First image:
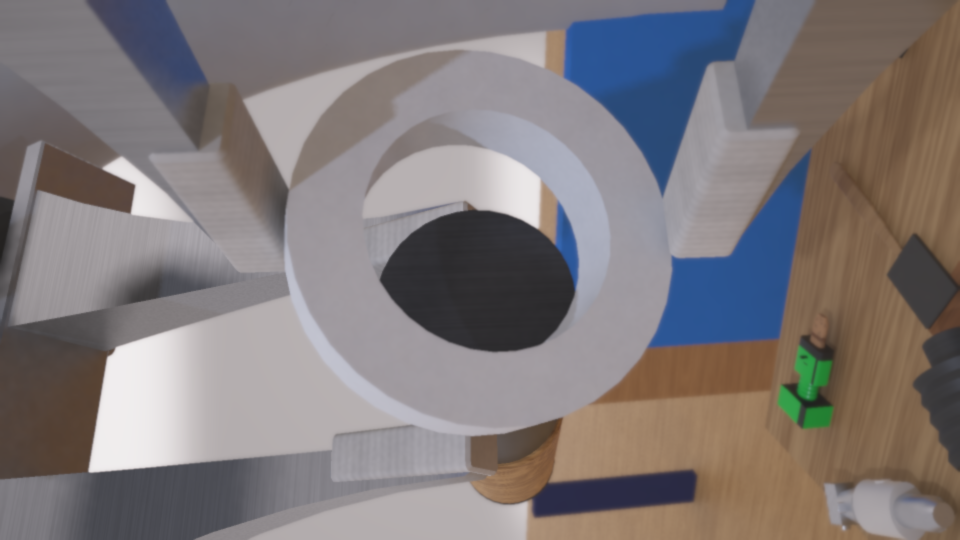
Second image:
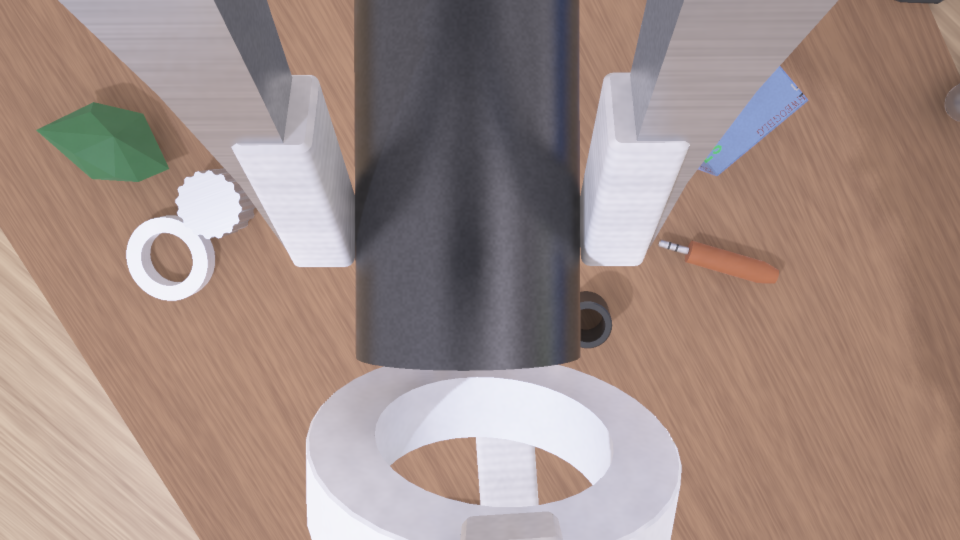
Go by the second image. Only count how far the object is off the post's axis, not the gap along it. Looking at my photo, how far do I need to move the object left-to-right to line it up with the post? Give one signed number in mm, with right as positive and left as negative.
-2.8 mm
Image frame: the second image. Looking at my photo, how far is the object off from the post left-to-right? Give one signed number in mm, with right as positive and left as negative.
+2.8 mm
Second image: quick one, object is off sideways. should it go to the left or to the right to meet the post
to the left
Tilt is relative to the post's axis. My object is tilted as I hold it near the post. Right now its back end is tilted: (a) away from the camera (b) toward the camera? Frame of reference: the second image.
a
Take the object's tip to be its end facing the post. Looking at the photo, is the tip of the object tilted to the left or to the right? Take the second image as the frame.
To the right.
